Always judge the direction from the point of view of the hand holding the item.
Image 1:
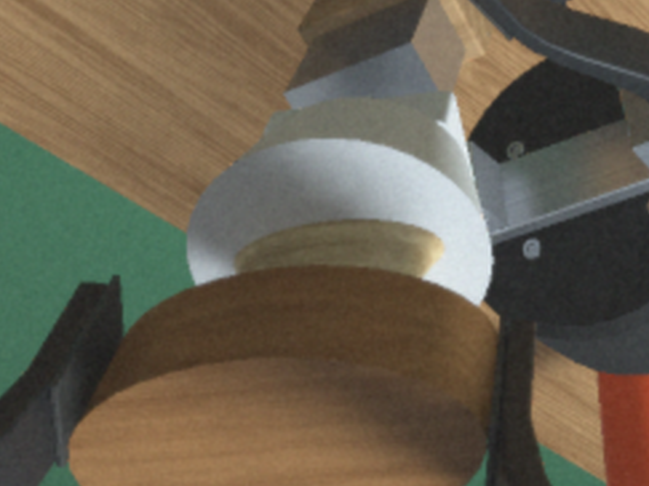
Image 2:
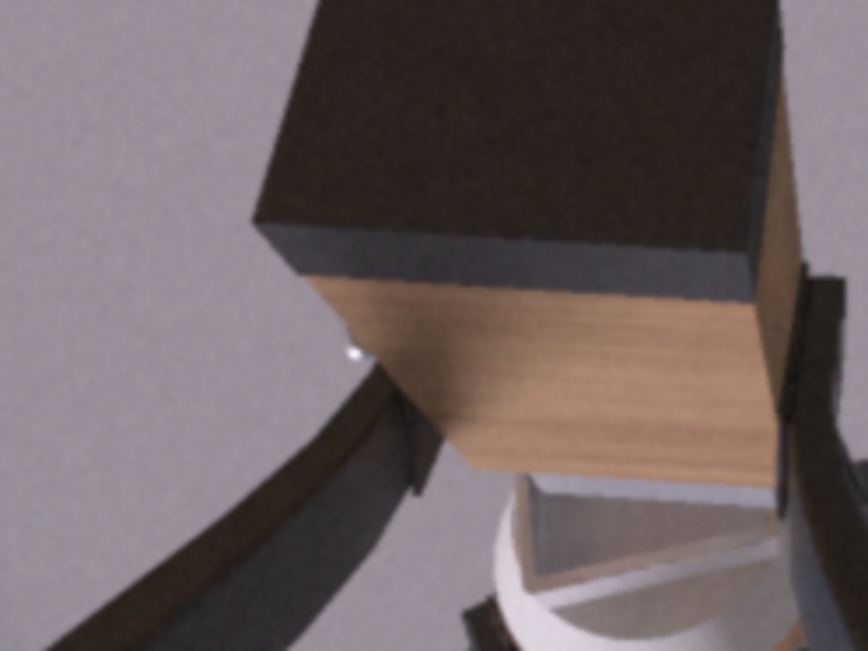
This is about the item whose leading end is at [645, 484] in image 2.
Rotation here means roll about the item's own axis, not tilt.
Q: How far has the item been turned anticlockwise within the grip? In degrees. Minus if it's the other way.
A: 14
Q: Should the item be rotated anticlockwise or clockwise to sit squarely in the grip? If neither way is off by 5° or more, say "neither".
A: clockwise
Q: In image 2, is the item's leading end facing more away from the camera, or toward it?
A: toward
